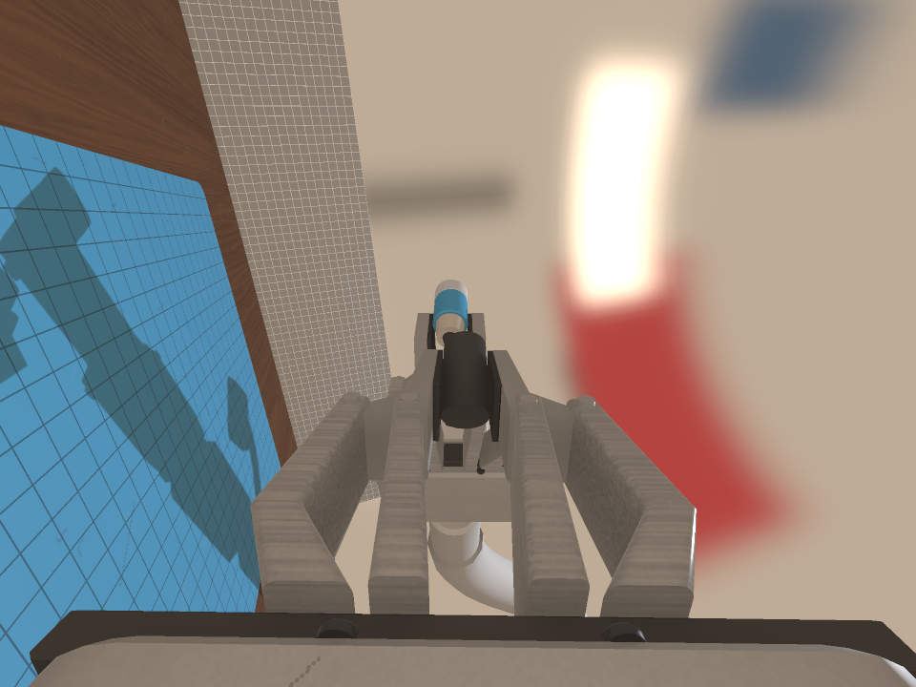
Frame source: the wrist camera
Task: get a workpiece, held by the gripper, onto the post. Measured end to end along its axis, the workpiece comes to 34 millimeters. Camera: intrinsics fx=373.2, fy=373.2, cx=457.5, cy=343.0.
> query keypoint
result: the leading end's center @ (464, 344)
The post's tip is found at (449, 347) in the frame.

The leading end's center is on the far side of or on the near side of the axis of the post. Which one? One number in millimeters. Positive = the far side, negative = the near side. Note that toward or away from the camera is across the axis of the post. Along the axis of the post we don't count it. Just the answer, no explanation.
-2.4
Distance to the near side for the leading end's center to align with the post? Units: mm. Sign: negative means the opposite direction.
-2.4
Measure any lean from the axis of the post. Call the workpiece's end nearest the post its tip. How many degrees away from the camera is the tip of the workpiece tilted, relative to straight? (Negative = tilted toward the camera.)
-10°
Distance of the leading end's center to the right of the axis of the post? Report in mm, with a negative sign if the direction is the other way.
6.3
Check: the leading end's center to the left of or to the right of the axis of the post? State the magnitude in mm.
6.3 mm right
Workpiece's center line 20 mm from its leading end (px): (465, 385)
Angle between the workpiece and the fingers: 31 degrees
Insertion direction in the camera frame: [0.00, -0.62, 0.78]
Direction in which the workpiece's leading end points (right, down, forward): [0.01, -0.75, 0.66]
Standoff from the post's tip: 1.6 mm
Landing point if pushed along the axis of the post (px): (464, 342)
